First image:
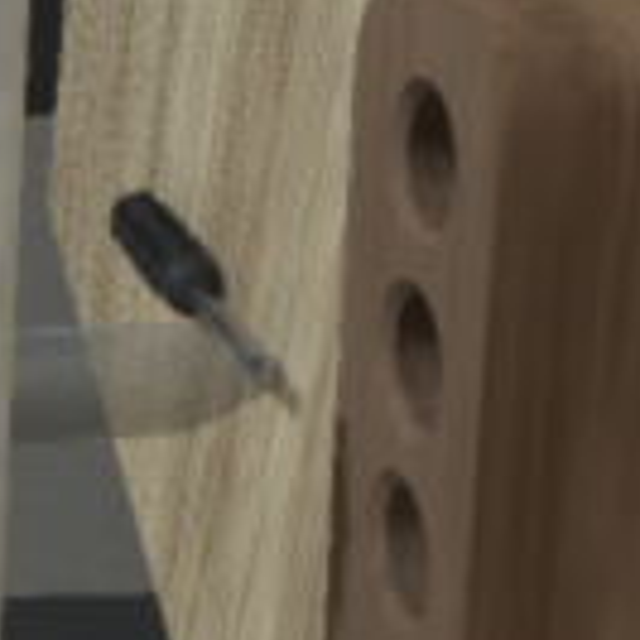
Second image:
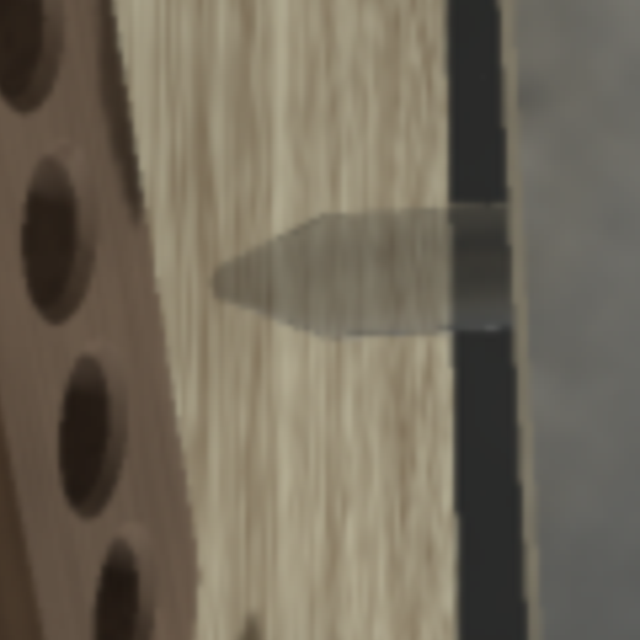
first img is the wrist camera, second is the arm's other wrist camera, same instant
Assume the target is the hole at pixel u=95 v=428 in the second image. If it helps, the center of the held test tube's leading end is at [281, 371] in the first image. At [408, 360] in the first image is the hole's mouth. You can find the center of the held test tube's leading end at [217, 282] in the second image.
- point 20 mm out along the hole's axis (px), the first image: [195, 365]
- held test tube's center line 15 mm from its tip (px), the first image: [135, 379]
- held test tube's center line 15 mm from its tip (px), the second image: [375, 273]
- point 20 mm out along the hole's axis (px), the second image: [322, 422]
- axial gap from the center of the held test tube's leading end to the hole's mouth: 7.1 mm
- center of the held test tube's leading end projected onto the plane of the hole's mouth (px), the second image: [141, 284]
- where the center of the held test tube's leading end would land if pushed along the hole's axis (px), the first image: [350, 369]
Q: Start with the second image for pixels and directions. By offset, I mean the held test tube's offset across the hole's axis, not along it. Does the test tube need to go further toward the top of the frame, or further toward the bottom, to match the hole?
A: Further toward the bottom
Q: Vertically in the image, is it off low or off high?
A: High
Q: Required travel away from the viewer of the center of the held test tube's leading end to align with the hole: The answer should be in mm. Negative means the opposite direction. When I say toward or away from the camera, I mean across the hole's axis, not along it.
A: -9.3
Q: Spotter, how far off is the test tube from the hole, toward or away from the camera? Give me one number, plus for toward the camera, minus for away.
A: -9.3 mm
